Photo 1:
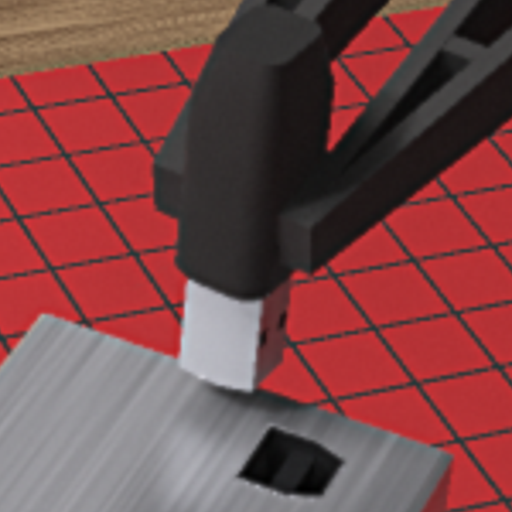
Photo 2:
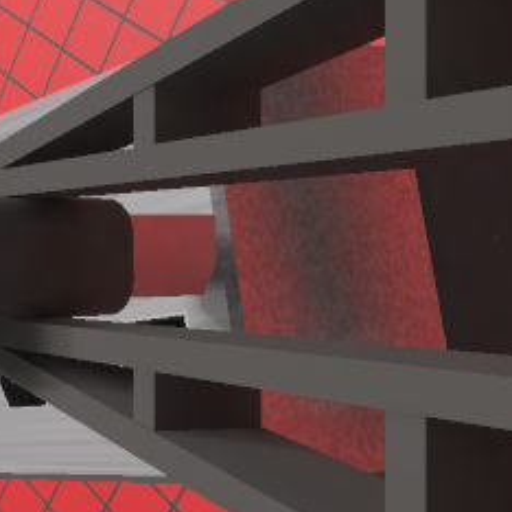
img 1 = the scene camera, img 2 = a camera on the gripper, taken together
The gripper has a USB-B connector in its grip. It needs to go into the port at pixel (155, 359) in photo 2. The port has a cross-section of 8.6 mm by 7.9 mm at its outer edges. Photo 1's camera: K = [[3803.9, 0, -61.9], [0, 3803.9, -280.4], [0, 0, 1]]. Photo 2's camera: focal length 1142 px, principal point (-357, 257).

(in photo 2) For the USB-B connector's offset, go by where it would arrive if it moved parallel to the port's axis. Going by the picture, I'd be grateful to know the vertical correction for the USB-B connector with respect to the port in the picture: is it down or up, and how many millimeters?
Down, 10 mm

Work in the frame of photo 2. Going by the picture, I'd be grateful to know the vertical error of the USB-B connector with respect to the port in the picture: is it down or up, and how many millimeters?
Up, 10 mm

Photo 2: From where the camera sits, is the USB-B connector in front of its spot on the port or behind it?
in front

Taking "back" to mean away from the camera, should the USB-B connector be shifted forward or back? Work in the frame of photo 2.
back

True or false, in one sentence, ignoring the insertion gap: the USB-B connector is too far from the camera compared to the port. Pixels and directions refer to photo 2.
False, it is not too far from the camera.

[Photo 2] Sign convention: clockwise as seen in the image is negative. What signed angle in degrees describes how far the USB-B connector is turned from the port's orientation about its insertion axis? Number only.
-9

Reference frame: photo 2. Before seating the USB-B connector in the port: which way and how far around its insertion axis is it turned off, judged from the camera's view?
clockwise 9°

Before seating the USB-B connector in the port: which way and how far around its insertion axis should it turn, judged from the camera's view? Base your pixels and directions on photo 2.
counterclockwise 9°
